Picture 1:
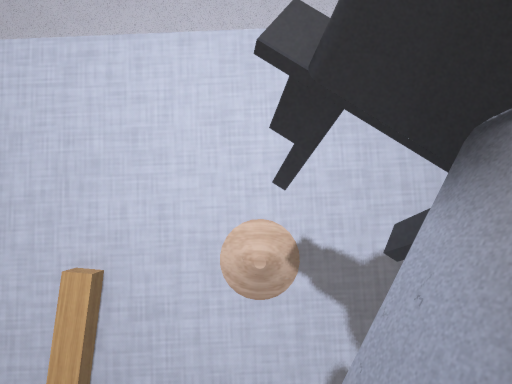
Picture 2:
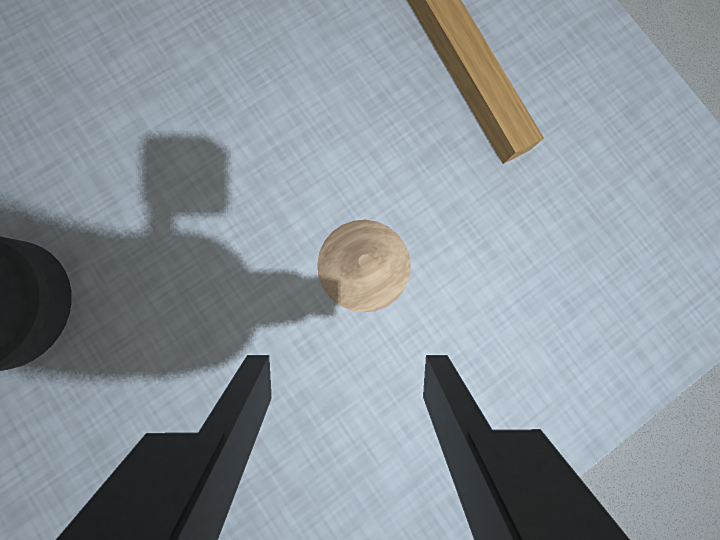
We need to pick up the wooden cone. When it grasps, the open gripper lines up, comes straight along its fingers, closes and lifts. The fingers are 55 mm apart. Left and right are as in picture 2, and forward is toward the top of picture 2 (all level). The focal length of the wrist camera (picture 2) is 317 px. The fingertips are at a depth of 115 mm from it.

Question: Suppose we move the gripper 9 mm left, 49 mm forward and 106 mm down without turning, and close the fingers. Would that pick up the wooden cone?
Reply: No.
